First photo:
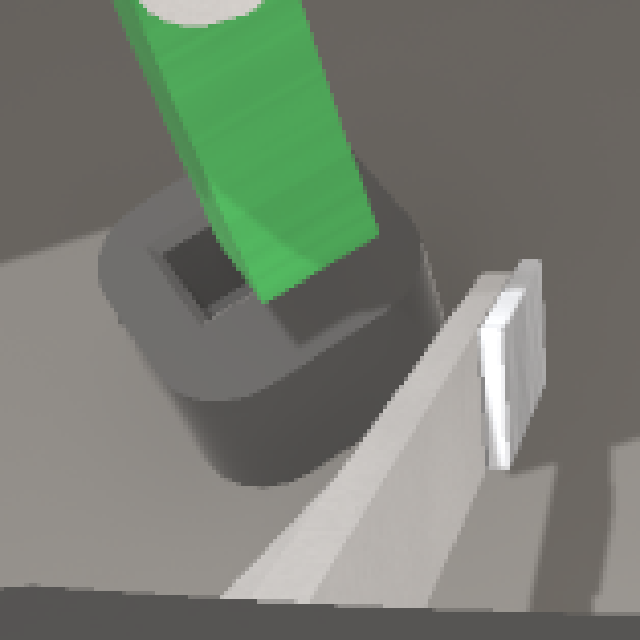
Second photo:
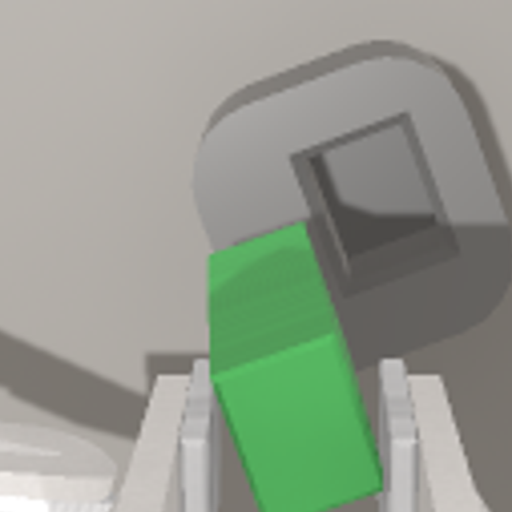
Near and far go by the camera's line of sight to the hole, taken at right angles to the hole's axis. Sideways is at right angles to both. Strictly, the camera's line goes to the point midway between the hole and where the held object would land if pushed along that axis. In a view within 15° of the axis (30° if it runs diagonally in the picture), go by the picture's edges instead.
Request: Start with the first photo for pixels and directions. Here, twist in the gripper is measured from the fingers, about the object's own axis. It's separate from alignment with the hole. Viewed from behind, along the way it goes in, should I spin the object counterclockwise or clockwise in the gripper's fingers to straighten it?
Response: clockwise
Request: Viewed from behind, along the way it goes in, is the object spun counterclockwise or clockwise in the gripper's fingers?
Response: counterclockwise
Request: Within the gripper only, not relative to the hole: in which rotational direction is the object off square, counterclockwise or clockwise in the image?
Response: Counterclockwise
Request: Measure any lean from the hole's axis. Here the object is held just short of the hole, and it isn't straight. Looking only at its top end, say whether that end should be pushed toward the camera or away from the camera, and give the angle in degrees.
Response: Toward the camera, 3°
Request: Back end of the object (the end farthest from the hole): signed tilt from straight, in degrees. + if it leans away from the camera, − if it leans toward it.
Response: 3°
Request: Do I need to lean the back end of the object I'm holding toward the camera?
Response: Yes.
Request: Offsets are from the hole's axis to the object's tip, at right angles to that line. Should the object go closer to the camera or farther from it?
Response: Farther
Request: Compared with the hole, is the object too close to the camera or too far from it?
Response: Too close
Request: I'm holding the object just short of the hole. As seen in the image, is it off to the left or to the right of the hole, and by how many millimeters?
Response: To the right, 7 mm
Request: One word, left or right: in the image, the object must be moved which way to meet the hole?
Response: left
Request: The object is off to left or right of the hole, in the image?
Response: Right
